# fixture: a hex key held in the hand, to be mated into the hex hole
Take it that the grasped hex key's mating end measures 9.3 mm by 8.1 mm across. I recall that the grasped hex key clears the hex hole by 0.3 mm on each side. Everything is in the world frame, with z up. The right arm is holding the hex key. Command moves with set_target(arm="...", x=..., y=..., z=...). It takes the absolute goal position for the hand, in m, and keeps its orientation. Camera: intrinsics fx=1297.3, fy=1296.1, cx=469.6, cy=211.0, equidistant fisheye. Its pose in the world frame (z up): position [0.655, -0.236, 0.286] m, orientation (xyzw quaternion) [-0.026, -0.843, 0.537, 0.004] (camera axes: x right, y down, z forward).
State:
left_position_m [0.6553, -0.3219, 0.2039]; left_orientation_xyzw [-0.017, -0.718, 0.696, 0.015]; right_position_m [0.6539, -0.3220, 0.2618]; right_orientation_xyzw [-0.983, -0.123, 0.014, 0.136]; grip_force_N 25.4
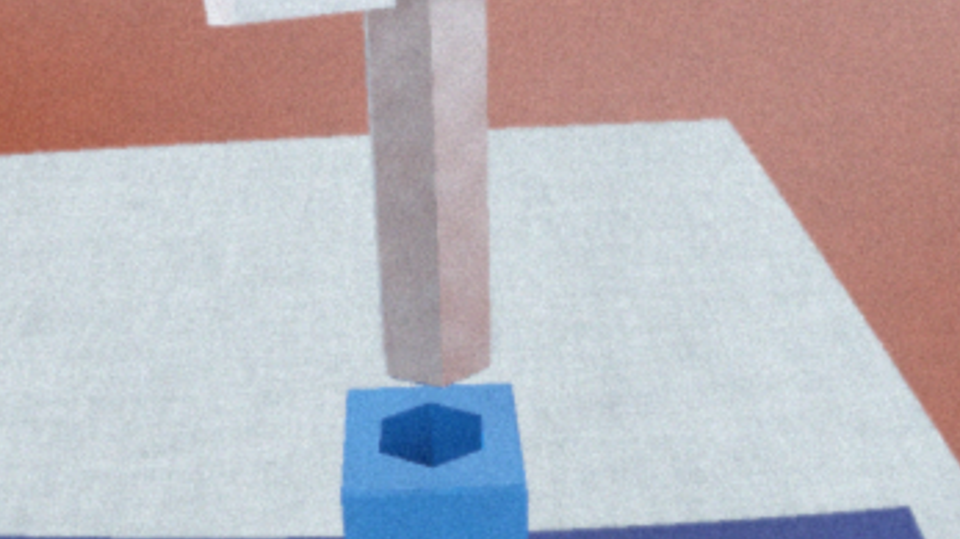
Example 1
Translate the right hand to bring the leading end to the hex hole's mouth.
set_target(arm="right", x=0.6545, y=-0.3242, z=0.2535)
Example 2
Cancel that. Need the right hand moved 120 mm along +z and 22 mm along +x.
set_target(arm="right", x=0.6759, y=-0.3220, z=0.3818)
